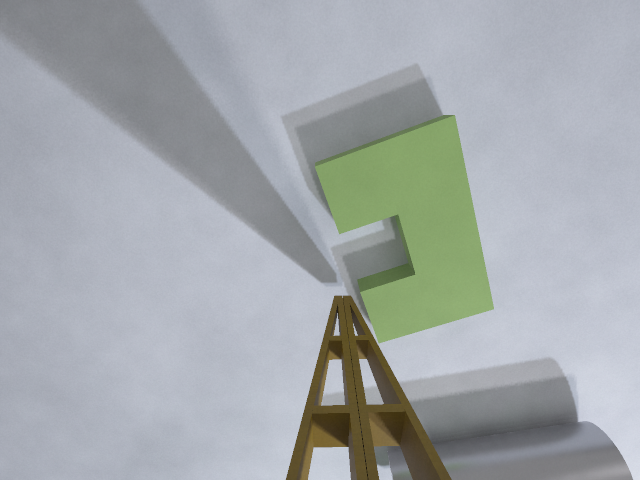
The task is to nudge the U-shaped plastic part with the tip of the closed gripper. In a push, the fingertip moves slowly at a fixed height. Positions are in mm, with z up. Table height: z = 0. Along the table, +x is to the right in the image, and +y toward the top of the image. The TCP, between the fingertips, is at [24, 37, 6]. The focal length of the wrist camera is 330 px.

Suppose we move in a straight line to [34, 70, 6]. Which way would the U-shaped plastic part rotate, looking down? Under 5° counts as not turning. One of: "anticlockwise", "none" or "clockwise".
none

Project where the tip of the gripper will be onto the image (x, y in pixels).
[367, 231]

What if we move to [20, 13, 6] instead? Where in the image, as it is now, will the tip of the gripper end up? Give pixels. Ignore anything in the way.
[332, 342]

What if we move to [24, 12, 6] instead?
[341, 343]
